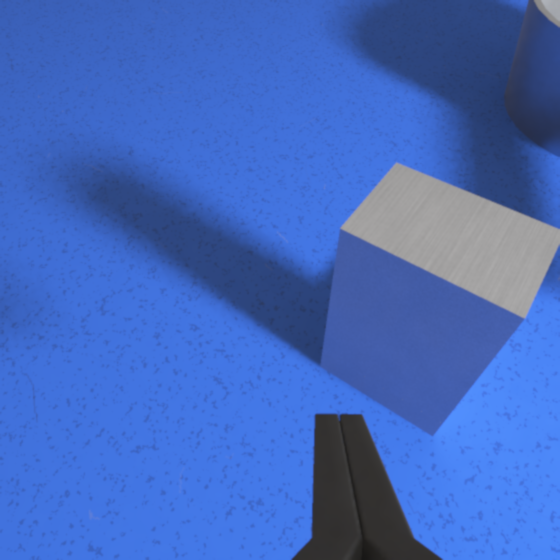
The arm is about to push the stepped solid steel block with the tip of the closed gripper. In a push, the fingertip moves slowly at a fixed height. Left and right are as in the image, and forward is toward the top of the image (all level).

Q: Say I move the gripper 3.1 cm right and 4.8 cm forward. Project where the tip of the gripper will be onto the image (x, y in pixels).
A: [446, 245]

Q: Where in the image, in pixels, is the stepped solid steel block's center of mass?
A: [421, 308]

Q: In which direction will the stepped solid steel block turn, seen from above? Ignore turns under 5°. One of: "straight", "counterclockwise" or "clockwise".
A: straight
